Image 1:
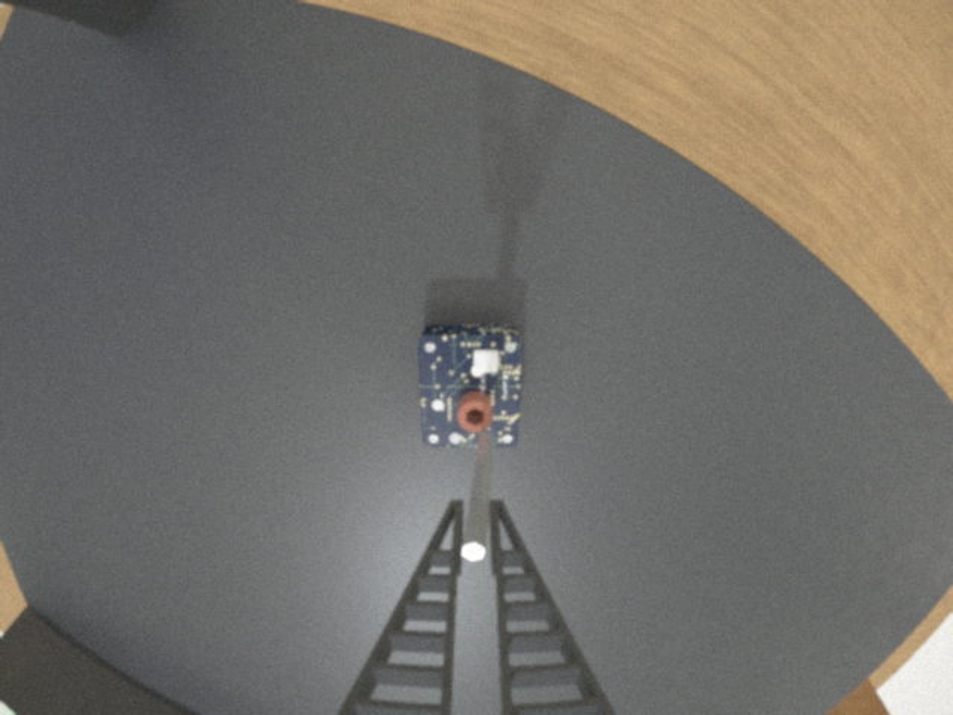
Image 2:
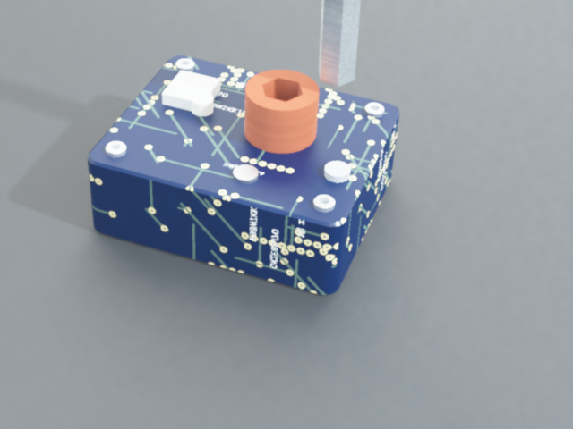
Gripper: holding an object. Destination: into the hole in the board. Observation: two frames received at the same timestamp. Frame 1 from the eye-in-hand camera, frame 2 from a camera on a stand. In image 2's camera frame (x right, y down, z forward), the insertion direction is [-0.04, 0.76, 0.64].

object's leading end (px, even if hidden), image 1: (487, 439)
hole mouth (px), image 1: (475, 417)
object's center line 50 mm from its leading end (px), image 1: (479, 504)
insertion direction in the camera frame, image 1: [0.00, -0.31, 0.95]
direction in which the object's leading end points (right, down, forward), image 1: [0.08, -0.31, 0.95]
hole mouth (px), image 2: (282, 89)
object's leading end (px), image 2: (336, 76)
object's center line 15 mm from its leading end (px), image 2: (340, 18)
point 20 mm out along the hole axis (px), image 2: (286, 8)
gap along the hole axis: 2.8 mm
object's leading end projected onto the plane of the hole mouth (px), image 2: (335, 87)
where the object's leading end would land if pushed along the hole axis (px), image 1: (487, 436)
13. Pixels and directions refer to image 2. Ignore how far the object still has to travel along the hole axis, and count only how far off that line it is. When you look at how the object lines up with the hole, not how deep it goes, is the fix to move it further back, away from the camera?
No
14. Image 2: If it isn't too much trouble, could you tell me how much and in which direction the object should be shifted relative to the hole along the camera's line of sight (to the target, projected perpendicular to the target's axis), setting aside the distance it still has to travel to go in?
2.3 mm toward the camera
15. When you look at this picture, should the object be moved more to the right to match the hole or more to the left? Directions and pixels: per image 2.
left
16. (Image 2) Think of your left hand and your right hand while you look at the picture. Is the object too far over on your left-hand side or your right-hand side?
It's too far over on the right-hand side.
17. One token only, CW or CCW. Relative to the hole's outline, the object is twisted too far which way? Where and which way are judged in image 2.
CW
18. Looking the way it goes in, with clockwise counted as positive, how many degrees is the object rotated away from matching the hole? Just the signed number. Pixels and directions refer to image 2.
+7.7
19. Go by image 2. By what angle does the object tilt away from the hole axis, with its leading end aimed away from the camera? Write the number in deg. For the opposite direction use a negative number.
4.4
